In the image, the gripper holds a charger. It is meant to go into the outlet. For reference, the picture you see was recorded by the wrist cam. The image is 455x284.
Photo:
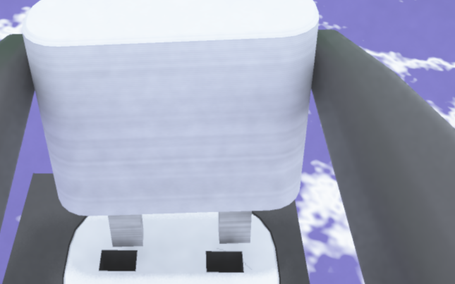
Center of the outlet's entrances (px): (171, 261)
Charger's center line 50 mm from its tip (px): (170, 36)
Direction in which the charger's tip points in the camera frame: [0.05, 0.80, 0.60]
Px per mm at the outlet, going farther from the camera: 4.0
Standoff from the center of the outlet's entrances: 2.9 mm
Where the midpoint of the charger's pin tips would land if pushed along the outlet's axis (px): (181, 247)
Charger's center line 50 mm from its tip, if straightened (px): (178, 36)
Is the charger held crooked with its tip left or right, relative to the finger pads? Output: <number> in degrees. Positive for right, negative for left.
1.9
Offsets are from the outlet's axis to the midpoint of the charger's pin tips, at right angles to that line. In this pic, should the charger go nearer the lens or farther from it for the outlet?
Nearer
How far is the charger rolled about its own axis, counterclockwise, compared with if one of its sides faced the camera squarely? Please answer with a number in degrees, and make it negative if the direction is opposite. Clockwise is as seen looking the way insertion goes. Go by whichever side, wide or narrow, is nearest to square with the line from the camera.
-1.3
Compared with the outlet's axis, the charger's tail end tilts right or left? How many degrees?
Left, 1.5°
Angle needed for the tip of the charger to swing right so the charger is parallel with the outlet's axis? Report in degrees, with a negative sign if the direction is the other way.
-1.5
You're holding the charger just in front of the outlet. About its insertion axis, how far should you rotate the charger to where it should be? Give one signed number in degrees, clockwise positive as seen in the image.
+1.7°
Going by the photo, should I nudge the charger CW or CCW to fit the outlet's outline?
Nudge it 1.7° CW.
